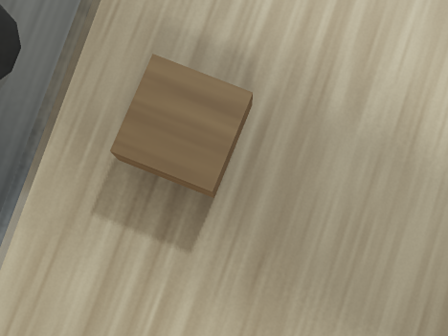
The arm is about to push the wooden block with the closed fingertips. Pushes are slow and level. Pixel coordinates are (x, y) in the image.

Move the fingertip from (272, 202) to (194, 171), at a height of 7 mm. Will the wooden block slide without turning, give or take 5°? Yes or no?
No
